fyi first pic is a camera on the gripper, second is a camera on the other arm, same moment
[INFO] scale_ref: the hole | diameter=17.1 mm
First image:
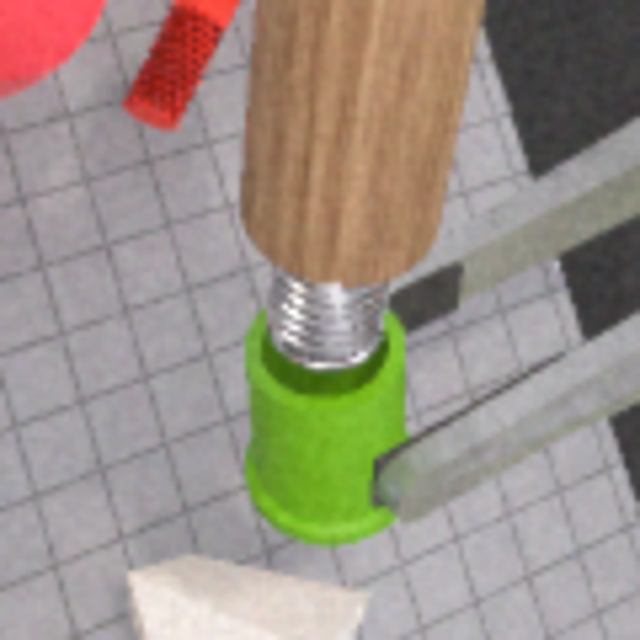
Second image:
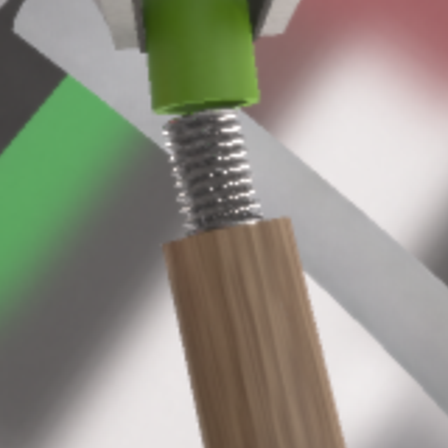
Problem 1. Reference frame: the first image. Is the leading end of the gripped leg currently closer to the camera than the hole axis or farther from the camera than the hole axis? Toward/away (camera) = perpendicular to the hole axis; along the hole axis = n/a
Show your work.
The first image: leading end at [323, 325], hole at [324, 346]
The second image: leading end at [200, 117], hole at [205, 106]
Let g be the gap along the axis, d the offset away from the first image's camera, and s the offset to the right in the first image
s ≈ 0.0 mm
In the first image it looks 2.7 mm out along the axis: 0.65 g + 0.76 d = 2.7
In the second image it looks 2.0 mm out along the axis: 0.99 g - 0.07 d - 0.09 s = 2.0
Solving: g = 2.1 mm, d = 1.7 mm
So: farther
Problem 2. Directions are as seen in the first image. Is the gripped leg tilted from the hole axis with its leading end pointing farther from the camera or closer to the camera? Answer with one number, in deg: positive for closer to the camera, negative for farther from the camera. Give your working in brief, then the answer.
If it were straight, the gripped leg would be seen about 41° from end-on
It's seen about 39° from end-on
Its rear end leans 41 - 39 = 2° closer to the camera, so its leading end points farther from the camera
So: -2
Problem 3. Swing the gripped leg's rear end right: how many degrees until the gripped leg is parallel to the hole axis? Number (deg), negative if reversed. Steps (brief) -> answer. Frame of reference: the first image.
Leading end at [323, 325]
50 mm back along its center line: [363, 40]
If it were straight, that would be at [308, 28]
The difference has a component of 54.6 px right
At about 8.84 px/mm, that's 54.6 / 8.84 = 6.2 mm
Its rear end leans asin(6.2 / 50) = 7° that way, so its leading end points left
So: -7
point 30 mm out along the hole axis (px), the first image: [316, 181]
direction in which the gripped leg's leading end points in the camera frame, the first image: [-0.09, 0.77, 0.63]
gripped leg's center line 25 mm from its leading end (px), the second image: [228, 243]
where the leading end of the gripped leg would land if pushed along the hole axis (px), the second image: [198, 106]
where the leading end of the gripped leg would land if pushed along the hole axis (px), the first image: [323, 336]
